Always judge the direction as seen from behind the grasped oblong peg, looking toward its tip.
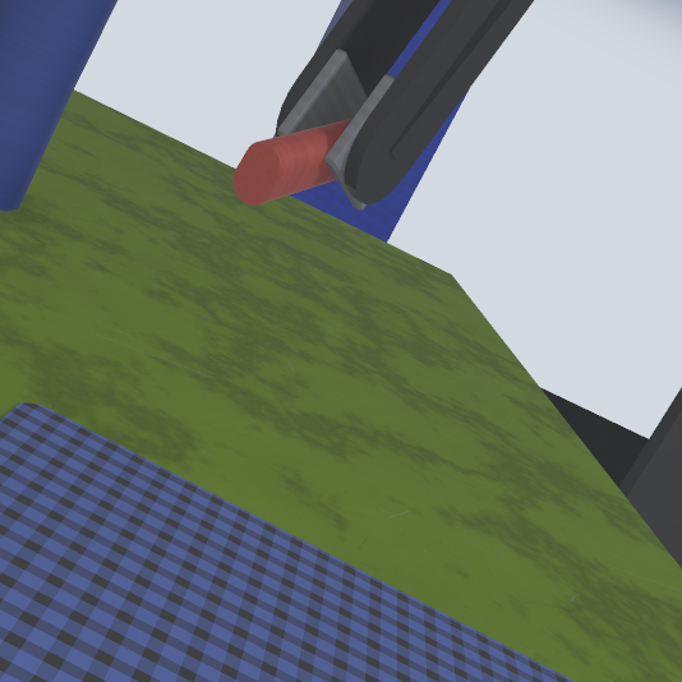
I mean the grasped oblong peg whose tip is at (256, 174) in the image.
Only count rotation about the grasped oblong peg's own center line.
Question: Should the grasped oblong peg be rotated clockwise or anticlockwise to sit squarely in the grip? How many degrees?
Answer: Clockwise, 15°
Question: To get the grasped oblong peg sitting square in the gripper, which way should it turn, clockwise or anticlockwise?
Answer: Clockwise
